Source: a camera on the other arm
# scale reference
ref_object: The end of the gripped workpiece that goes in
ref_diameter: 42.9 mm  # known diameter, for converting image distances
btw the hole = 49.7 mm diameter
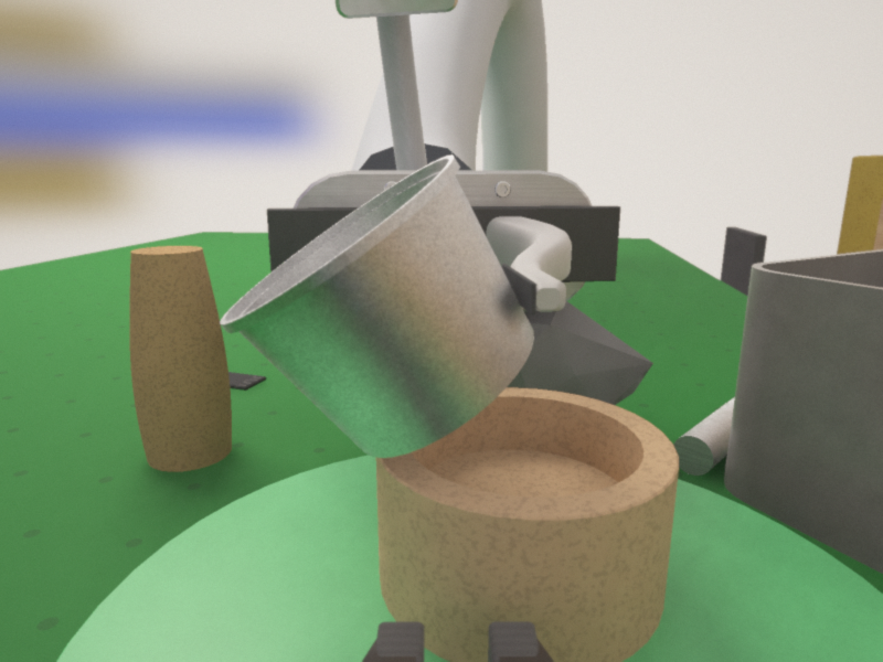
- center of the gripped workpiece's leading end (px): (443, 382)
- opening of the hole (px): (522, 437)
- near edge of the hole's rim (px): (530, 496)
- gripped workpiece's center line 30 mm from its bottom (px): (357, 265)
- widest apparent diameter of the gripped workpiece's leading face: 209 px
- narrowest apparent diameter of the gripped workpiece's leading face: 78 px
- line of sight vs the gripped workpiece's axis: 68°
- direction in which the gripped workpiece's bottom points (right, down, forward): [0.55, 0.77, 0.31]
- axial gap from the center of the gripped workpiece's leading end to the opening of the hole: 13.2 mm
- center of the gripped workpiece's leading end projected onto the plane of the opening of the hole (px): (443, 441)

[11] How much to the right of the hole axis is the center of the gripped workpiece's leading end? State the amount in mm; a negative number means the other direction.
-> -16.9

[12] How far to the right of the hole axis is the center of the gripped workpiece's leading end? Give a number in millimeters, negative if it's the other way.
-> -16.9

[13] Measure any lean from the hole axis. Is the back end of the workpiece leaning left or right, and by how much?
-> Left, 33°

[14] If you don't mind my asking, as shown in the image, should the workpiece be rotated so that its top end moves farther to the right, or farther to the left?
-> Its top end should move 33° farther to the right.

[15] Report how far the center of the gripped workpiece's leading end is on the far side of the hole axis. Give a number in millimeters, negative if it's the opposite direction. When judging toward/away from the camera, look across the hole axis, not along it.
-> -3.0

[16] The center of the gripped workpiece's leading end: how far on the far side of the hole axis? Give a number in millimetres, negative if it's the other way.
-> -3.0

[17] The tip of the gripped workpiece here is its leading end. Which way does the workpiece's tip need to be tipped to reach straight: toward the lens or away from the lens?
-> Toward the lens, by 10°.

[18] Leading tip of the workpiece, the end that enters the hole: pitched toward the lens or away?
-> Away
